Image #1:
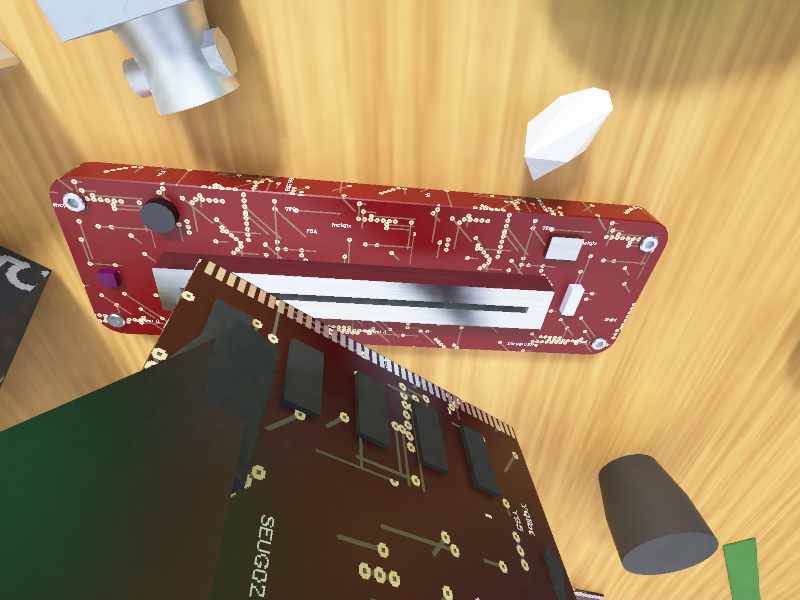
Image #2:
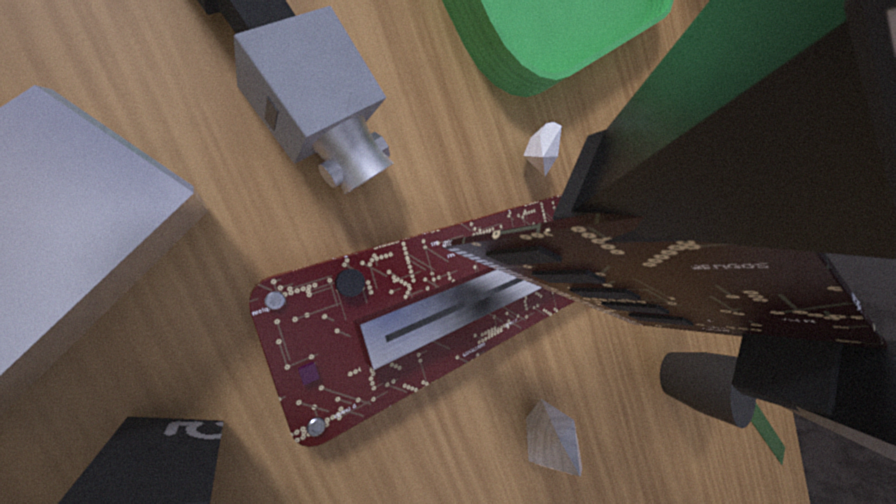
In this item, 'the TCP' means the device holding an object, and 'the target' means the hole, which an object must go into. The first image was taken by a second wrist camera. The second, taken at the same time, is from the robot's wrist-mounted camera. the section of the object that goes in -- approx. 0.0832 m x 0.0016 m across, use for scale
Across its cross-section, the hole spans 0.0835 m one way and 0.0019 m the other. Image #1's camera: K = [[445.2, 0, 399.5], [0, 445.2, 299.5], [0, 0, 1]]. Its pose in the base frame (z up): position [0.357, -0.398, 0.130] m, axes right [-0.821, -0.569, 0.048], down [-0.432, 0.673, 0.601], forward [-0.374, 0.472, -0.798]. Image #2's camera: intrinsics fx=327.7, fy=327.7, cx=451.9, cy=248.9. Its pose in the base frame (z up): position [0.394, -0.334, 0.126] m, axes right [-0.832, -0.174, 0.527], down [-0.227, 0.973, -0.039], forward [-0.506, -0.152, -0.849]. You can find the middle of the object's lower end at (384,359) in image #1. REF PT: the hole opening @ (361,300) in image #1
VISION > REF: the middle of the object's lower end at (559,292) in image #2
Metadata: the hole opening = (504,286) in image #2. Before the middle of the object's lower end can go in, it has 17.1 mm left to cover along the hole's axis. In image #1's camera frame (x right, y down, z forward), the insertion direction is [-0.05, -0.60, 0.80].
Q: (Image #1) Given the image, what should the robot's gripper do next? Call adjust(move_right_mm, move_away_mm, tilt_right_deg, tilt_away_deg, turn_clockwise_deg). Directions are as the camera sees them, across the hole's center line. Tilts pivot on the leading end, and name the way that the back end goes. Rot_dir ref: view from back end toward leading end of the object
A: adjust(-5.4, -2.9, -3, 1, -34)

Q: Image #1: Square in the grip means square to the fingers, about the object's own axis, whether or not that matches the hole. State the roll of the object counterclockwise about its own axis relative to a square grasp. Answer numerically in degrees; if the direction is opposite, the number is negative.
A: +12.1

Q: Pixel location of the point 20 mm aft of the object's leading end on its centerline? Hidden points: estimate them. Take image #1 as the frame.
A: (392,436)

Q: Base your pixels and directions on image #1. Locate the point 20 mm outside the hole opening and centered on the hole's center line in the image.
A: (358,359)

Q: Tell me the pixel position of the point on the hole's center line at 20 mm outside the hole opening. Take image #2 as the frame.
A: (552,290)

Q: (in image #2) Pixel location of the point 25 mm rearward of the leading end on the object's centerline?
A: (650,295)

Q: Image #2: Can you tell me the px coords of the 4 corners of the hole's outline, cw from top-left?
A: (390,333), (579,250), (580,255), (392,340)

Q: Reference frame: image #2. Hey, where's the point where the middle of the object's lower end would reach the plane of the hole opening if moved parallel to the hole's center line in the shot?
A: (518,288)

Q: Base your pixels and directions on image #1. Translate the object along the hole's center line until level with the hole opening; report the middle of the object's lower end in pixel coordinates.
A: (383,310)
